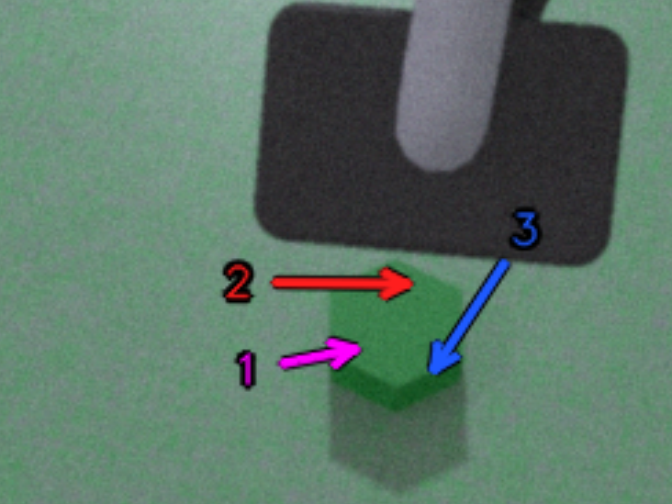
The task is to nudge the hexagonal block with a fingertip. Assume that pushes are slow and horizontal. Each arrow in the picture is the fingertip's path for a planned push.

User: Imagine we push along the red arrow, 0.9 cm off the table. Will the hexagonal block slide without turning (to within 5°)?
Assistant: No.
